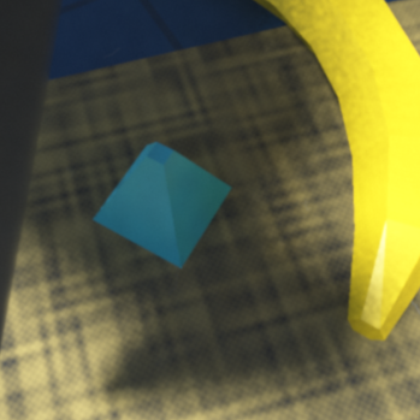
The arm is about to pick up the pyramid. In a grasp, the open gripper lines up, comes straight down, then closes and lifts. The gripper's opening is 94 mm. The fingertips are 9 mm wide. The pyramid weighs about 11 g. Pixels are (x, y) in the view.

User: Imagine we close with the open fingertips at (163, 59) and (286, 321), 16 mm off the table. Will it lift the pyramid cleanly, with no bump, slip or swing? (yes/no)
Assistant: no
